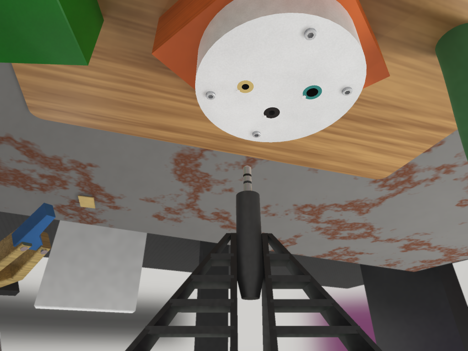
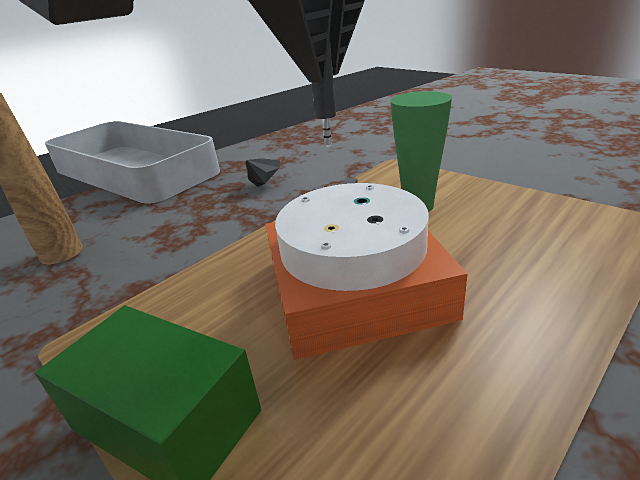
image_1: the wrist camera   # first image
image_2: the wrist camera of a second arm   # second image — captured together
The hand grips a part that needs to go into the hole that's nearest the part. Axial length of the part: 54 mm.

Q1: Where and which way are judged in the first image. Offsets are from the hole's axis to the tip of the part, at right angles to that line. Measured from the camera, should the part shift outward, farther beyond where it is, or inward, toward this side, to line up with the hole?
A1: Inward
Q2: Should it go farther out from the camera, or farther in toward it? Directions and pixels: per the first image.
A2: Farther in toward the camera, 2.8 mm.
